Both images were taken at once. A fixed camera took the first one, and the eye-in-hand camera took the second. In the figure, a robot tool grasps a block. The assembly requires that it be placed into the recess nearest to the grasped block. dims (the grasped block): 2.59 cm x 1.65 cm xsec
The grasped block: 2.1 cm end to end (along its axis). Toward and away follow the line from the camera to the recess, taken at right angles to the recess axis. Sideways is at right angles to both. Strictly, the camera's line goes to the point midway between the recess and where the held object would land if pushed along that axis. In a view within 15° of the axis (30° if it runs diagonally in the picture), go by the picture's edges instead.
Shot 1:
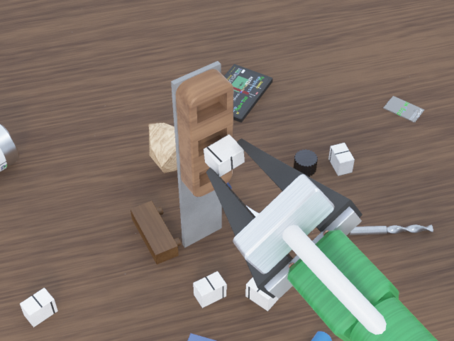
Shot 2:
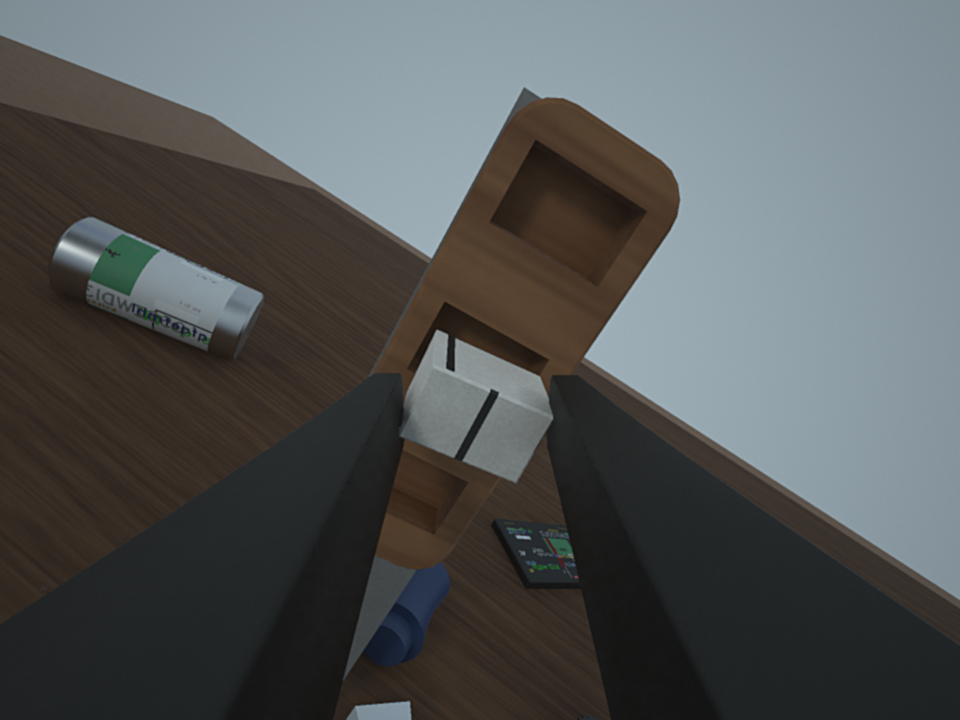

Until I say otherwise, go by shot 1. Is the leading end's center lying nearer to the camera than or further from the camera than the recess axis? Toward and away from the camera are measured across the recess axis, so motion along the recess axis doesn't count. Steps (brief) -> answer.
Shot 1: leading end at (216, 147), recess at (212, 142)
Shot 2: leading end at (473, 382), recess at (477, 364)
Let g be the gap along the axis, d the offset away from shot 1's camera, and s the offset to the right in shot 1
s ≈ -0.9 mm
In shot 1 it looks 5.7 mm out along the axis: 0.81 g + 0.58 d = 5.7
In shot 2 it looks 4.3 mm out along the axis: 0.34 g + 0.94 d + 0.04 s = 4.3
Solving: g = 5.0 mm, d = 2.8 mm
=> Further
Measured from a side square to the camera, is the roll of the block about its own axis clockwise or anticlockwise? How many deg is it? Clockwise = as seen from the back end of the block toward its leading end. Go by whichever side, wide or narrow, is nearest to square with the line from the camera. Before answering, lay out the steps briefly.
Across its leading end, its midline runs from (204, 155) to (228, 140)
Square to the camera, that would run from (206, 158) to (227, 137)
So it's rolled about 25° clockwise
=> Clockwise, 25°
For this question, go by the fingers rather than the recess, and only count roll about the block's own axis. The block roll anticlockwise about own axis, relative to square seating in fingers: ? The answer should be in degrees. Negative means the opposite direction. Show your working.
Across its leading end, its midline runs from (204, 155) to (228, 140)
Square in the fingers, that would run from (206, 158) to (227, 137)
So it's rolled about 25° clockwise
=> -25
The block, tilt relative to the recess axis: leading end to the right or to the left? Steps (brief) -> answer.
Leading end at (216, 147)
20 mm back along its center line: (230, 162)
If it were straight, that would be at (230, 162)
The difference has a component of 0.9 px to the right
At about 1.22 px/mm, that's 0.9 / 1.22 = 0.7 mm
Its back end leans asin(0.7 / 20) = 2° that way, so its leading end points to the left
=> Left
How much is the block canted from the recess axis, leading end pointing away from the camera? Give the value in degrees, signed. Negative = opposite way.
-1
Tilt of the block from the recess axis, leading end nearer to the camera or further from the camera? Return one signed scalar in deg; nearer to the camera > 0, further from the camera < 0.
1
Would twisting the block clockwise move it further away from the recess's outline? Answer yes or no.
No
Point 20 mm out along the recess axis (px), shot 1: (226, 156)
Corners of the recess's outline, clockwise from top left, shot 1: (198, 141), (226, 127), (226, 143), (198, 156)
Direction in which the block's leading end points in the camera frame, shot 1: [-0.59, -0.60, 0.53]
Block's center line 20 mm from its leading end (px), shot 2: (476, 424)
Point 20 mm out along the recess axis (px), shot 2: (477, 398)
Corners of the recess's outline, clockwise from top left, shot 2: (444, 301), (549, 359), (508, 422), (406, 368)
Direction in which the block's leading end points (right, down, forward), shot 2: [-0.04, -0.35, 0.93]
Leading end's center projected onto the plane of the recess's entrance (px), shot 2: (473, 375)
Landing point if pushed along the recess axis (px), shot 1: (213, 144)
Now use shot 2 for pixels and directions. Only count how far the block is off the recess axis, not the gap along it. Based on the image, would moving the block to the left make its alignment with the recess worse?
Yes
